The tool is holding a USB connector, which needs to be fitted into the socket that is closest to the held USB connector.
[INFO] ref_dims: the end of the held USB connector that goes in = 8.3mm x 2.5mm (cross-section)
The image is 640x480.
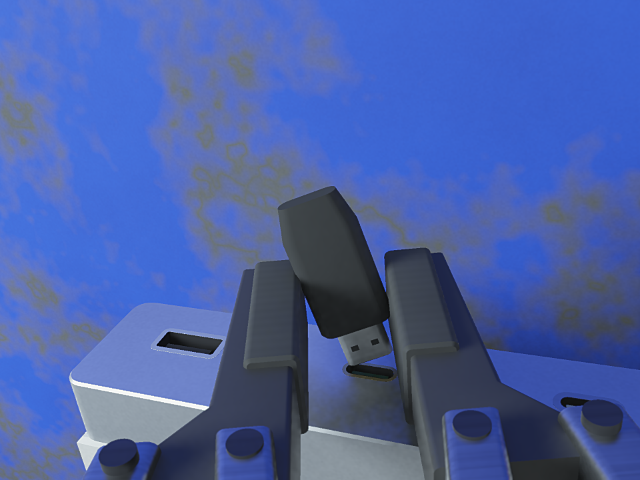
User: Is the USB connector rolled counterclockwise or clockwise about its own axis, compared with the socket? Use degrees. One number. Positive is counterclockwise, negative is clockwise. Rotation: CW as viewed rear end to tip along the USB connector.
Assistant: 21

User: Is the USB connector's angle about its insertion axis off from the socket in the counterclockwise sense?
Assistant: Yes.

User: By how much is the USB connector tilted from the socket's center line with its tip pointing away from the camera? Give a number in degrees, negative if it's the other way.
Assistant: -8

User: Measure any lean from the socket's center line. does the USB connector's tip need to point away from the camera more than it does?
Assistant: yes

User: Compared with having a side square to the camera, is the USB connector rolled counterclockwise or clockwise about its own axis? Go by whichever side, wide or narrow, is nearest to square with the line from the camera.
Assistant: Clockwise

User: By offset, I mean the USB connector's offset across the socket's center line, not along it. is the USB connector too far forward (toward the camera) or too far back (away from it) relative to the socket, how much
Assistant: too far back, 1 mm

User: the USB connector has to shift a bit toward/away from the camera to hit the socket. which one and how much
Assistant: toward, 1 mm

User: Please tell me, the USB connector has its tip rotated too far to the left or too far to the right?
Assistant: Too far to the right.

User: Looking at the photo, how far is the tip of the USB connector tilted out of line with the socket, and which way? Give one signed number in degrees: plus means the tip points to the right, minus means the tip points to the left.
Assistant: 16°

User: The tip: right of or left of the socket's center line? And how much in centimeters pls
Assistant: 0.0 cm

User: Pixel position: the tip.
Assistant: (371,357)

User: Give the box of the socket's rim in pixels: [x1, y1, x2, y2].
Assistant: [345, 363, 393, 379]

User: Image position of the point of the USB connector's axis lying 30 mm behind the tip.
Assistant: (309,205)

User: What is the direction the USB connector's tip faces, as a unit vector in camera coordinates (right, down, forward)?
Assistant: [0.36, 0.88, 0.32]

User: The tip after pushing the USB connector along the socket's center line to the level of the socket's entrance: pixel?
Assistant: (371,366)

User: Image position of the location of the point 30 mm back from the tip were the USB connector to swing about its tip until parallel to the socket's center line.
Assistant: (359,204)

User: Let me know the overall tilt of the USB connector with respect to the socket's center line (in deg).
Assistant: 18°
